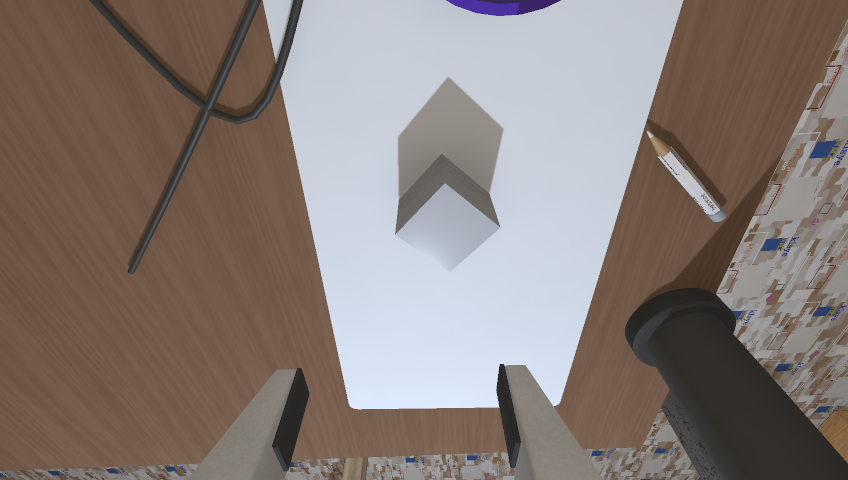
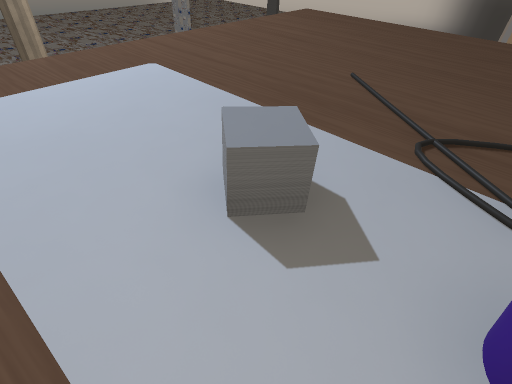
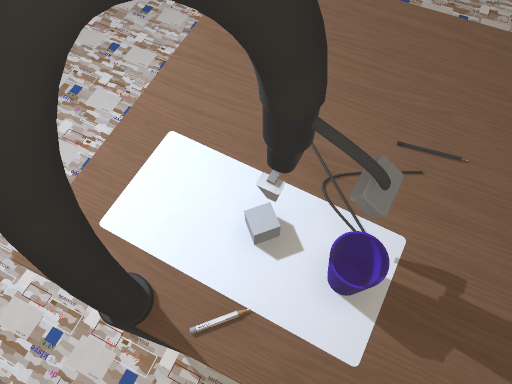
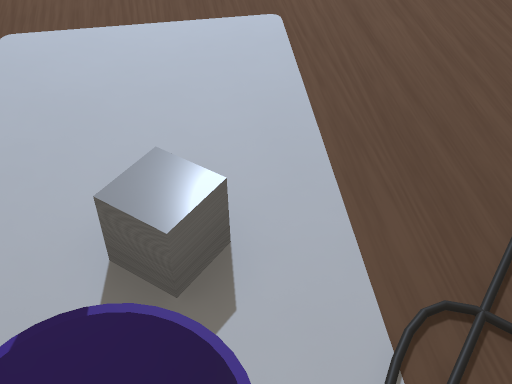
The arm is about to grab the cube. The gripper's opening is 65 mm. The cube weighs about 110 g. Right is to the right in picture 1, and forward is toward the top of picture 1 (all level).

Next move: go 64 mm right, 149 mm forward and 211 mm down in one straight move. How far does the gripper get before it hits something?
About 160 mm
